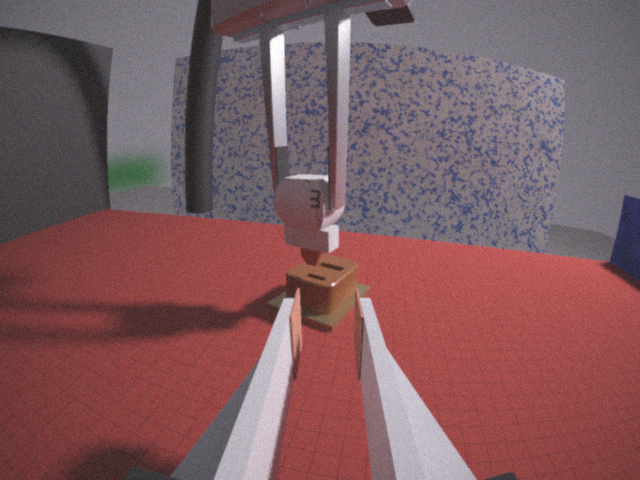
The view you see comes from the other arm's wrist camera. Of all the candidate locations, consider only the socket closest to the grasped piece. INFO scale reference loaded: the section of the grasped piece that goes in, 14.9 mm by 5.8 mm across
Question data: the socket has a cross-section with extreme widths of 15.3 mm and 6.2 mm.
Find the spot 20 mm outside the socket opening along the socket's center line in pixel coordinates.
(317, 251)

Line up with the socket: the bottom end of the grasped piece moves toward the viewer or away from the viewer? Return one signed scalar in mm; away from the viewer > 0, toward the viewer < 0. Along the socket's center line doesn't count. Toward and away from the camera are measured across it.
-1.3

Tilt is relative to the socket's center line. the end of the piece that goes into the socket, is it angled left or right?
right

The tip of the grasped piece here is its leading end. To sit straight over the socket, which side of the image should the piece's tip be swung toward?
Left

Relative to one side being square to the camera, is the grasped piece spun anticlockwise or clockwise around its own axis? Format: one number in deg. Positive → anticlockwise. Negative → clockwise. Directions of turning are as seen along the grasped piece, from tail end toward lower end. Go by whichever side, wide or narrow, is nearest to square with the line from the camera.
-34.8

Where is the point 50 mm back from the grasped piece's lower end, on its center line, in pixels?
(309, 196)

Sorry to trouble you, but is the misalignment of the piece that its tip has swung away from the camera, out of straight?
Yes

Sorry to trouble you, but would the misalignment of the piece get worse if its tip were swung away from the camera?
Yes

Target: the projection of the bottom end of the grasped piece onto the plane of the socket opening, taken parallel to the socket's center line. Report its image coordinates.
(311, 275)

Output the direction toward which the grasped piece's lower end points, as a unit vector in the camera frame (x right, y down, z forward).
[0.03, 0.94, 0.34]

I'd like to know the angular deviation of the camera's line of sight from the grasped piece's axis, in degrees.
65.4°

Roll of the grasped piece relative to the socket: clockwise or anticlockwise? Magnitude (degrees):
Clockwise, 3.5°

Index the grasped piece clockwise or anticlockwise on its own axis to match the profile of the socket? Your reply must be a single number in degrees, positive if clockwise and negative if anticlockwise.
-3.5

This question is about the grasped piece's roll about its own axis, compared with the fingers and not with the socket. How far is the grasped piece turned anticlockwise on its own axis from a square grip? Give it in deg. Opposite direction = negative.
0.0

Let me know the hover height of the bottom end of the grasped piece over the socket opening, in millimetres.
9.0 mm

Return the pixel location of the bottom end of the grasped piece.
(312, 264)

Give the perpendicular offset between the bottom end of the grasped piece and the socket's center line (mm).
3.3 mm
